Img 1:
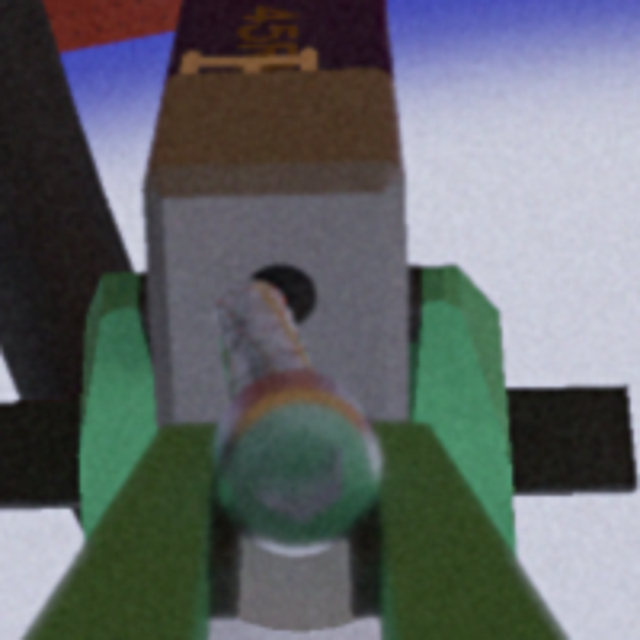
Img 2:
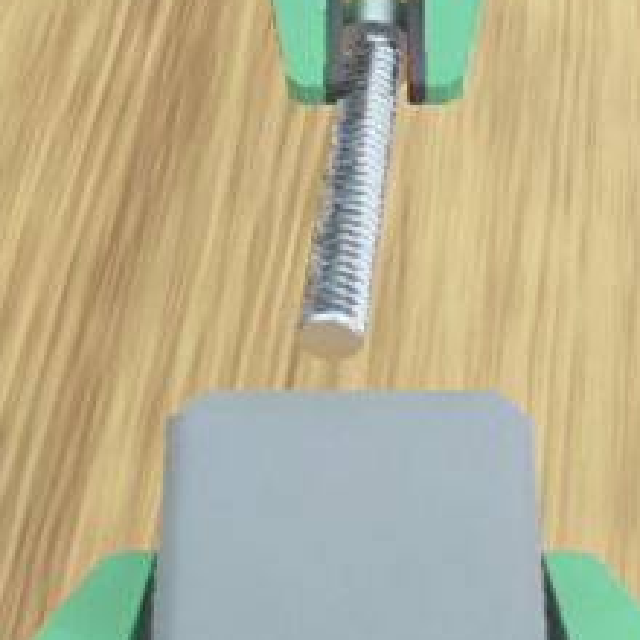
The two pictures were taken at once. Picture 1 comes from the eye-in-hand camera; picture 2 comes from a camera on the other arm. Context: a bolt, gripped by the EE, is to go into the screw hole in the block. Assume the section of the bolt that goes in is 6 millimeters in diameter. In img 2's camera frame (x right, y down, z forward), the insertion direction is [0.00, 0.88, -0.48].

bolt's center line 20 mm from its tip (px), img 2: [355, 174]
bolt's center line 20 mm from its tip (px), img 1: [269, 375]
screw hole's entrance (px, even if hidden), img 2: [352, 467]
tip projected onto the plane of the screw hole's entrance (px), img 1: [256, 240]
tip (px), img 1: [251, 315]
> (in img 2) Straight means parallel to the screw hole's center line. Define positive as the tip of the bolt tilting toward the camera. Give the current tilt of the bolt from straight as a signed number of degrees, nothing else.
19.9
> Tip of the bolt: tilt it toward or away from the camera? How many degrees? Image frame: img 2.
Away, 19.9°
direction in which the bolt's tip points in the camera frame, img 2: [-0.11, 0.65, -0.75]
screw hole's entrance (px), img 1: [280, 296]
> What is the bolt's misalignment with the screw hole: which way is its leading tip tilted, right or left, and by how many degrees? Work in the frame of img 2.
Left, 6.6 degrees
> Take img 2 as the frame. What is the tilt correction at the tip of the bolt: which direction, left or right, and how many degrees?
Right, 6.6°
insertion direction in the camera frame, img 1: [-0.02, -0.31, 0.95]
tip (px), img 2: [328, 340]
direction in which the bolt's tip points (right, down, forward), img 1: [-0.13, 0.04, 0.99]
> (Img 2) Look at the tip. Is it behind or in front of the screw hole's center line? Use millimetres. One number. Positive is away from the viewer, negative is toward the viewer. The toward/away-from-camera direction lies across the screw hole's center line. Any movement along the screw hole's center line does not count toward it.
+5.8
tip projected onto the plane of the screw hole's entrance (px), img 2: [327, 486]
